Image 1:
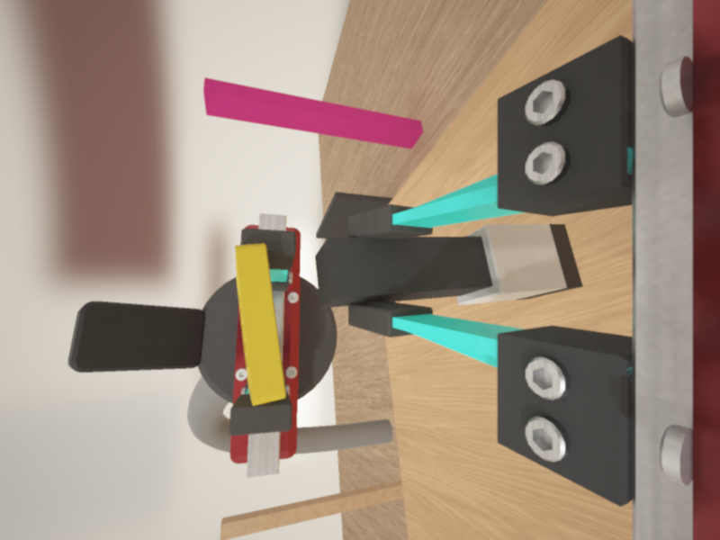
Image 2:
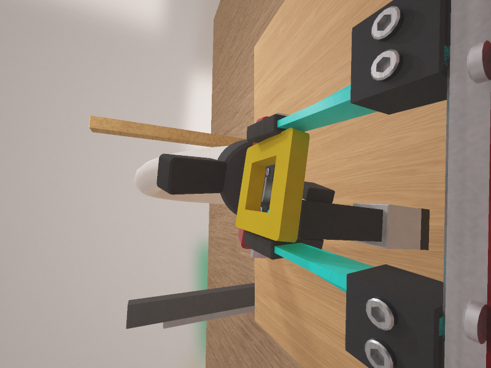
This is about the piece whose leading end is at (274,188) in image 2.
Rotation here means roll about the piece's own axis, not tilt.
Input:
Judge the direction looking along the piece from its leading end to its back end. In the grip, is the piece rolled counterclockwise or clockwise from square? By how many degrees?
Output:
Clockwise, 3°
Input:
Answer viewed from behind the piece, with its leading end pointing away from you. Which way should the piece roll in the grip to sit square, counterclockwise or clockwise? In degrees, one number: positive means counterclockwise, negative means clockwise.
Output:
-3
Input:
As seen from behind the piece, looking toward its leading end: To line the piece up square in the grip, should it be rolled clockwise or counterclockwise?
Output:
Clockwise
